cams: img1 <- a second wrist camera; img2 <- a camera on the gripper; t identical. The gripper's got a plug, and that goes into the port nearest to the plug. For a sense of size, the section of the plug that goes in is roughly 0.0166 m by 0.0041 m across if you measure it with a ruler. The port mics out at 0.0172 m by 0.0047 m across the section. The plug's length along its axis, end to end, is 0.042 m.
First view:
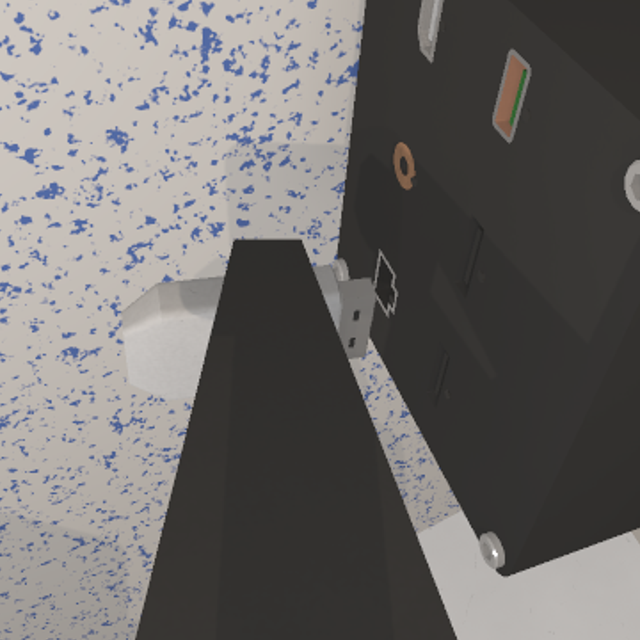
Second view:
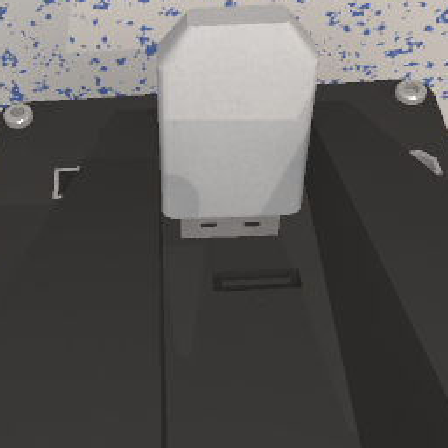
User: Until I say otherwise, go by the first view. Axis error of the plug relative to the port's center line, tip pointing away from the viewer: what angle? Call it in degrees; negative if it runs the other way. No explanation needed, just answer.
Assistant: -4

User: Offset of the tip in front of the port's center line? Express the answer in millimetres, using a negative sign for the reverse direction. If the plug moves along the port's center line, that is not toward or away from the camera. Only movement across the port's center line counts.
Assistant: -2.9

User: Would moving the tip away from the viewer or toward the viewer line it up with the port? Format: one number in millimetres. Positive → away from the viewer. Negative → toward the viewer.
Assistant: -2.9

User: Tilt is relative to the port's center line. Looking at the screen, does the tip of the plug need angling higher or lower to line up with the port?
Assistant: Higher

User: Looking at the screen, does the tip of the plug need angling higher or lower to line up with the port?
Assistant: Higher

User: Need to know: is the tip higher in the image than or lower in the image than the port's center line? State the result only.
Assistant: Lower

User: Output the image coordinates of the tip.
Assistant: (368, 318)

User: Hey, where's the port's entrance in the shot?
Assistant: (468, 257)

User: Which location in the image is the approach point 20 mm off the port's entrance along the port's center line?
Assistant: (367, 279)

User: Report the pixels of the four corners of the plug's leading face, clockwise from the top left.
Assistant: (371, 277), (377, 295), (365, 356), (359, 339)

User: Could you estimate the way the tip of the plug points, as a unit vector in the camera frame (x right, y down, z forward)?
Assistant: [0.96, -0.10, 0.24]

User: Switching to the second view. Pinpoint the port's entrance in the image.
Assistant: (256, 279)

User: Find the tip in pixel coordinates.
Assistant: (228, 229)

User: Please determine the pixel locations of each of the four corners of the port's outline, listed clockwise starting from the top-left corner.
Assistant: (211, 272), (298, 267), (302, 287), (213, 291)

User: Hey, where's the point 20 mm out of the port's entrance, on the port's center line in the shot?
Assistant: (263, 215)

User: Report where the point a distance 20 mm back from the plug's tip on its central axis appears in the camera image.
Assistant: (232, 139)

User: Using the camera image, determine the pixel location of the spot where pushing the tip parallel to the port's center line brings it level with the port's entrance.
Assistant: (224, 294)

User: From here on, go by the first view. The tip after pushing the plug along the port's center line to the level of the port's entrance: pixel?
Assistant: (470, 294)
